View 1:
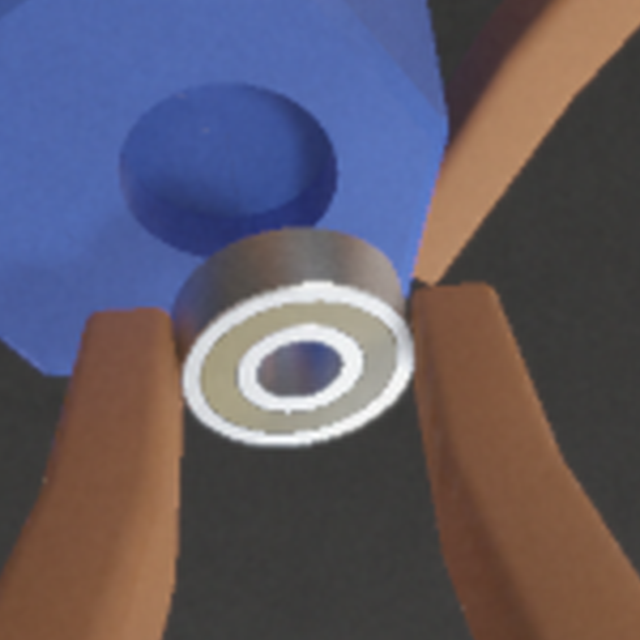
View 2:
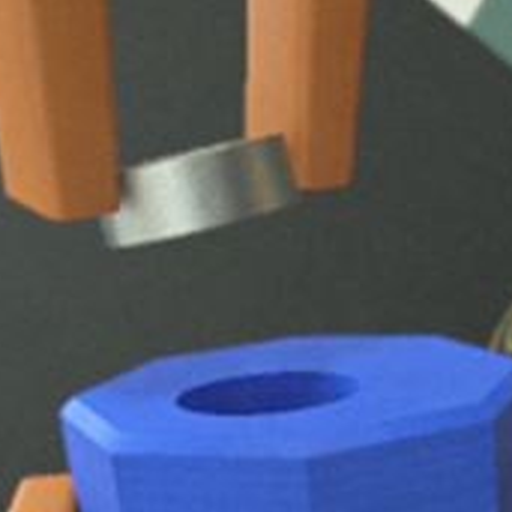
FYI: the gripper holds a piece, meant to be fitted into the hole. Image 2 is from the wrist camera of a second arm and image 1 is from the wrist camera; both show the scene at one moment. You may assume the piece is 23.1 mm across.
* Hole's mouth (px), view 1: (229, 175)
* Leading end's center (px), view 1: (287, 312)
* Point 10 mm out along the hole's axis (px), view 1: (231, 235)
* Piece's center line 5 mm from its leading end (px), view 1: (295, 349)
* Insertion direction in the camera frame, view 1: [-0.10, -0.73, 0.68]
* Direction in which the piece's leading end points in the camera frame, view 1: [-0.21, -0.79, 0.58]
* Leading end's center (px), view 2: (205, 221)
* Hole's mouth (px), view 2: (268, 392)
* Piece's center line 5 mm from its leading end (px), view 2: (193, 178)
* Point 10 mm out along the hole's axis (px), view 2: (258, 312)
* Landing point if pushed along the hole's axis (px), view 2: (228, 399)
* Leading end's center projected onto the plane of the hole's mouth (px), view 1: (278, 180)

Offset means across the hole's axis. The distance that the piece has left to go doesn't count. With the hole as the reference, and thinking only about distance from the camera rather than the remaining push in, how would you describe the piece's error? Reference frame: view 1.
Further from the camera than the target

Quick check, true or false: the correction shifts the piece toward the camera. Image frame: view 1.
True

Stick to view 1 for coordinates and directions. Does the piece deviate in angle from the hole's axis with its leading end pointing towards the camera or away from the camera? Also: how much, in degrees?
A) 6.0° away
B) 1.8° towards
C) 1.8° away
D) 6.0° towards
D

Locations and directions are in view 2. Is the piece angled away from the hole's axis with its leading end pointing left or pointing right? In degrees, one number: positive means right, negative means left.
8.8

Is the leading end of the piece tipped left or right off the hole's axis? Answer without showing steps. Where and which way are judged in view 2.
Right
